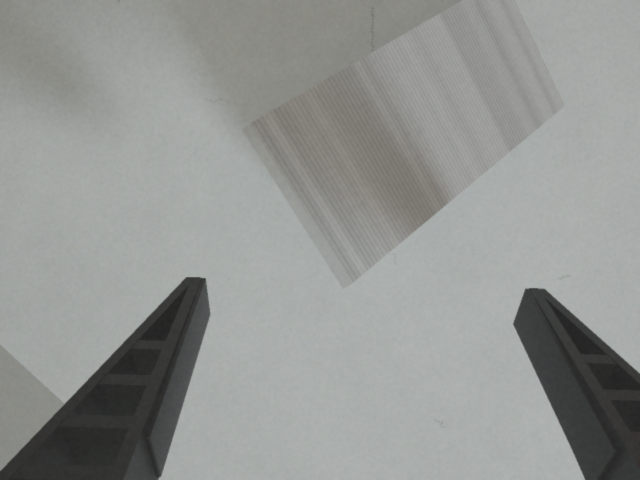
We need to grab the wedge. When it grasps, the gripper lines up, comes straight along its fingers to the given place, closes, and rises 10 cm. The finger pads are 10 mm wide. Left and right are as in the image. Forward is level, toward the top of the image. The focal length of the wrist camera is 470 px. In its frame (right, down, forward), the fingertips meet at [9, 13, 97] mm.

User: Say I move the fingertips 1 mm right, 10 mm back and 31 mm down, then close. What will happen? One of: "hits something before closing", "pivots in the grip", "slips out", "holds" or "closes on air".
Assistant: closes on air

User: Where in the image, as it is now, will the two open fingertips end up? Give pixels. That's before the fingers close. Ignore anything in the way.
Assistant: [238, 291] and [471, 298]
